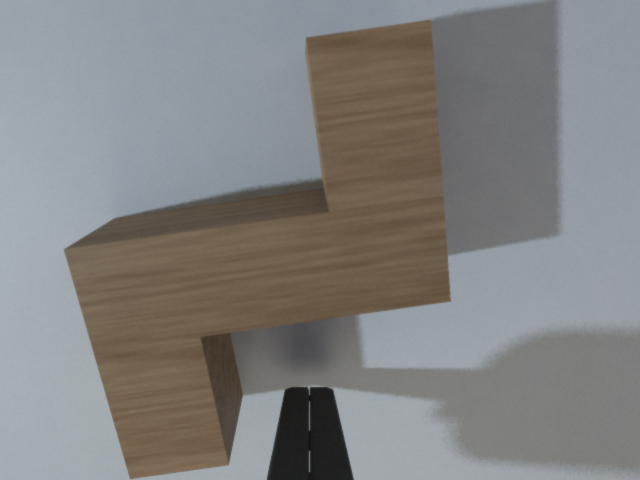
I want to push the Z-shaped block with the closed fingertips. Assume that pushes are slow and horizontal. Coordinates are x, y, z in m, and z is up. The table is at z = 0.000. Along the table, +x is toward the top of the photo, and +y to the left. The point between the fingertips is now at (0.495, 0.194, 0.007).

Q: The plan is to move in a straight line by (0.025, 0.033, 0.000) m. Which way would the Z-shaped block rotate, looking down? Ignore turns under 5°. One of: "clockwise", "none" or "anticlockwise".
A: clockwise

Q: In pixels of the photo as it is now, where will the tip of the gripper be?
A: (189, 312)

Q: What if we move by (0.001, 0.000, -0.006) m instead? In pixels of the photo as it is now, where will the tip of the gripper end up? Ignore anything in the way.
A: (308, 376)

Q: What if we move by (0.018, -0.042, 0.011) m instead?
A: (471, 350)
